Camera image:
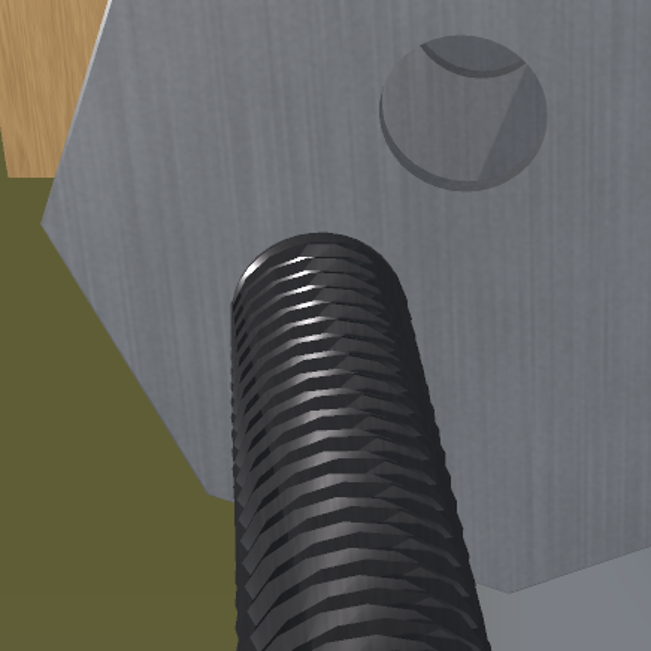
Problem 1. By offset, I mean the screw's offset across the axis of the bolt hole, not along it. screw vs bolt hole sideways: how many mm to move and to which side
9.5 mm, right
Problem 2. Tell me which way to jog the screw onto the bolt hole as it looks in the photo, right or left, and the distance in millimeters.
Right, 9.5 millimeters
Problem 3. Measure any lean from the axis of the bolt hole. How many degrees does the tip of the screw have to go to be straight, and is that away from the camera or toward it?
4°, toward the camera
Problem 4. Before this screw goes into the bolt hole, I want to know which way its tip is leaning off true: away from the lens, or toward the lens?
Away from the lens
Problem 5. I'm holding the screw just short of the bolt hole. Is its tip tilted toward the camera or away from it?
Away from the camera.
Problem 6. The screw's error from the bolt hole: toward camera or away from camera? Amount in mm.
Away from camera, 9.9 mm.
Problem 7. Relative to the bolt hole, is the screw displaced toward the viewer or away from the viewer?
Away from the viewer
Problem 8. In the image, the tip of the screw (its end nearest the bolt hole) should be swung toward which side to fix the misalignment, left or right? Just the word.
right
